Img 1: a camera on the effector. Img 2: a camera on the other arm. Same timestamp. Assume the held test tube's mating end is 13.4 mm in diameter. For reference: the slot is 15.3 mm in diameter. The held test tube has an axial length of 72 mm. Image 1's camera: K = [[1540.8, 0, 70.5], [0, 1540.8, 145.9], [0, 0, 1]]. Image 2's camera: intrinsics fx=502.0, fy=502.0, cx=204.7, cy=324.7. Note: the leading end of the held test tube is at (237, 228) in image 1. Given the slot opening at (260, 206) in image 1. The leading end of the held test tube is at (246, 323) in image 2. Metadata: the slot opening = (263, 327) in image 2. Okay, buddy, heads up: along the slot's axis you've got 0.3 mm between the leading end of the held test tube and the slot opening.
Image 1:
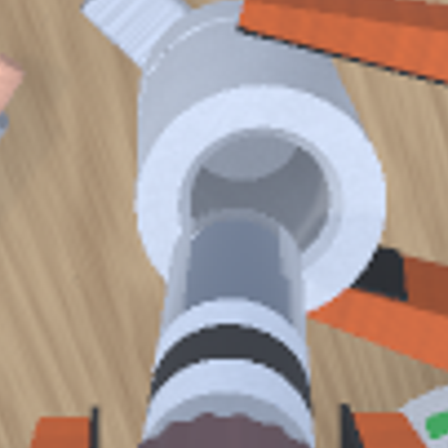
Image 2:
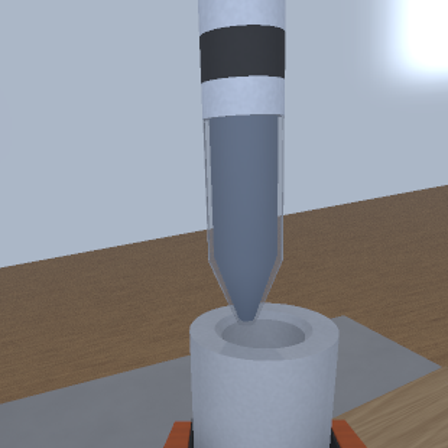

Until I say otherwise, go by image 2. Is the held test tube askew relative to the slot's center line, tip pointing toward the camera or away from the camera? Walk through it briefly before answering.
Tip at (246, 323)
50 mm back along its center line: (241, 19)
If it were straight, that would be at (249, 13)
The difference has a component of 3.9 px away from the camera
At about 1.2 px/mm, that's 3.9 / 1.2 = 3.2 mm
Its tail end leans asin(3.2 / 50) = 4° that way, so its tip points toward the camera
Answer: Toward
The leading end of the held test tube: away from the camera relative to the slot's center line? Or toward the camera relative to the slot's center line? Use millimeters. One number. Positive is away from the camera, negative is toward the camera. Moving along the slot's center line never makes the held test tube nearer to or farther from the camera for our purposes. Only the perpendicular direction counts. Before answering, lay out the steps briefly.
Image 2: tip at (246, 323), slot at (263, 327)
Image 1: tip at (237, 228), slot at (260, 206)
Let g be the gap along the axis, d the offset away from image 2's camera, and s the offset to the right in image 2
s ≈ -3.1 mm
In image 2 it looks 0.8 mm out along the axis: 0.92 g + 0.39 d + 0.01 s = 0.8
In image 1 it looks -3.0 mm across the axis (right is positive): -0.87 d + 0.5 s = -3.0
Solving: g = 0.2 mm, d = 1.7 mm
Answer: 1.7
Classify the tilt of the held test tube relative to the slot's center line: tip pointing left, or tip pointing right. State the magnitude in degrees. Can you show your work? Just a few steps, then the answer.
Tip at (246, 323)
50 mm back along its center line: (241, 19)
If it were straight, that would be at (249, 13)
The difference has a component of 8.4 px left
At about 6.57 px/mm, that's 8.4 / 6.57 = 1.3 mm
Its tail end leans asin(1.3 / 50) = 1° that way, so its tip points right
Answer: Right, 1 degree
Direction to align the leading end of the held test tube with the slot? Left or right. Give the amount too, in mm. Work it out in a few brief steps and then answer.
Tip at (246, 323), slot at (263, 327)
Gap along the axis ≈ 0.3 mm
Pushed straight in, it lands at (246, 324)
Its miss has a component of 16.8 px left
Scale that way ≈ 5.4 px/mm
Offset = 16.8 / 5.4 = 3.1 mm
Answer: Right, 3.1 mm
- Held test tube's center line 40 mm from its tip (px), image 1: (230, 392)
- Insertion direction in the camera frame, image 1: [0.05, -0.29, 0.95]
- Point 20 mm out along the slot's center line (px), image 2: (265, 218)
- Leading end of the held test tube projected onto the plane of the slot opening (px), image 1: (237, 227)
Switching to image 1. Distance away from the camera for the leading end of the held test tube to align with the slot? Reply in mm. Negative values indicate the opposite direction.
-2.0
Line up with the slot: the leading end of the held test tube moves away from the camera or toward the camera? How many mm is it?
Toward, 2.0 mm
